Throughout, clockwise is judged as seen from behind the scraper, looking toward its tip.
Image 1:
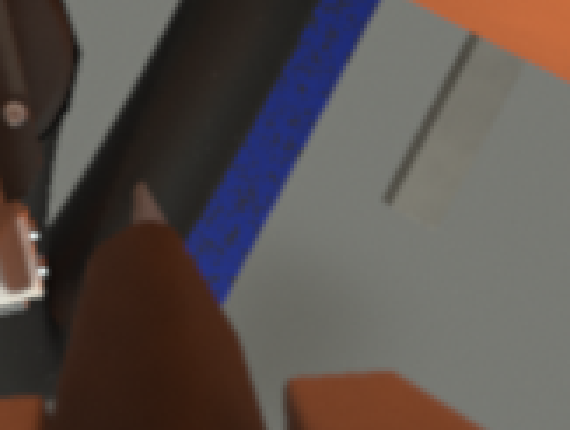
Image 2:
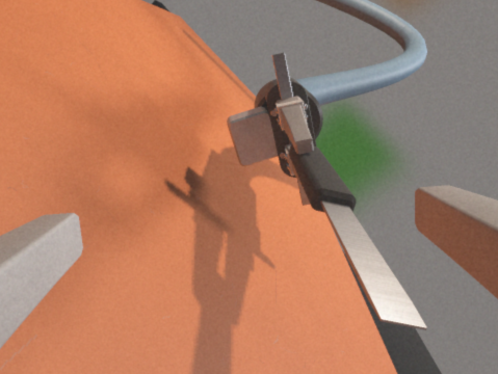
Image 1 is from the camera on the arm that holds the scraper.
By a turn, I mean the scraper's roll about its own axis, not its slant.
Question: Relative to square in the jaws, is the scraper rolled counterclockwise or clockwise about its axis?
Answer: Counterclockwise
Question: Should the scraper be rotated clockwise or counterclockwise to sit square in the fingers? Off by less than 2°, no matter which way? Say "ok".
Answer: Clockwise
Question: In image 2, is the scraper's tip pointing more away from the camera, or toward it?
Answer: Toward
